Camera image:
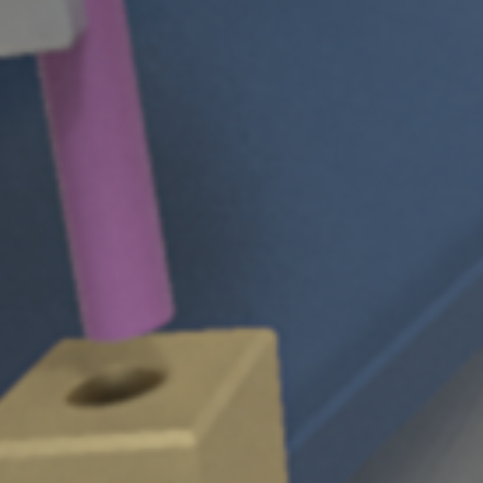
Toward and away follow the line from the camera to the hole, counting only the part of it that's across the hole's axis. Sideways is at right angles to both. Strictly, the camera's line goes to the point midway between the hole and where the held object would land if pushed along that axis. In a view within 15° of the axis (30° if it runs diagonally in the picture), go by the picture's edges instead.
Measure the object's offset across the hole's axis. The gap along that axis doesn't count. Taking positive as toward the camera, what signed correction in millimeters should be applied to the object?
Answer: -3.3 mm

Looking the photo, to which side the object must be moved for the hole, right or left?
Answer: Left

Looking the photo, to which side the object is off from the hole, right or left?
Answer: Right

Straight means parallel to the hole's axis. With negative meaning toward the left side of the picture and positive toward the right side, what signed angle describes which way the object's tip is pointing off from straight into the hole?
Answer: +3.8°
